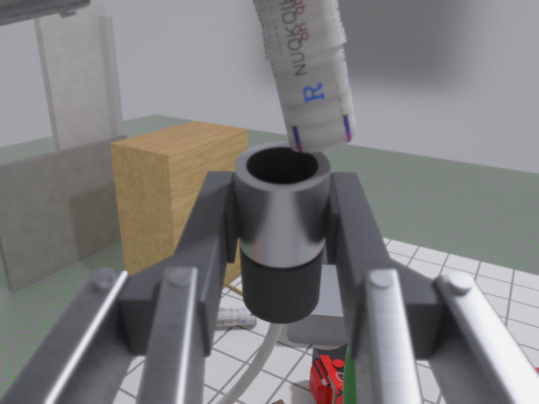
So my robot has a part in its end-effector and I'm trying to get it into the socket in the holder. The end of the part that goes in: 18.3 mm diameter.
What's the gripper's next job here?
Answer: Swing the part's rear end 14.0 degrees right and 11.5 degrees towards the camera, pivoting on its leading end. Shift the part 10.6 mm left and 8.1 mm towards the camera. Then push it straight in.
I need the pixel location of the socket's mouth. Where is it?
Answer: (282, 164)
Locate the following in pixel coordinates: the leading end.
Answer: (323, 140)
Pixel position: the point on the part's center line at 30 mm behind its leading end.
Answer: (300, 23)
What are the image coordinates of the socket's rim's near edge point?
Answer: (280, 184)
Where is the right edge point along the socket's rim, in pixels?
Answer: (318, 165)
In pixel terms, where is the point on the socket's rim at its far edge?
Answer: (284, 146)
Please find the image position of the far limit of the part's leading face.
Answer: (324, 131)
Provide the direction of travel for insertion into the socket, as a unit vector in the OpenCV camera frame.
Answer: [0.00, 0.81, 0.59]
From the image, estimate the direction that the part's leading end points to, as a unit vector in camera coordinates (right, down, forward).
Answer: [0.23, 0.89, 0.39]
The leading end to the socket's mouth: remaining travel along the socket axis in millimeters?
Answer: 3.1 mm
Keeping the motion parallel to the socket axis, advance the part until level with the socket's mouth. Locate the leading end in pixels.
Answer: (322, 150)
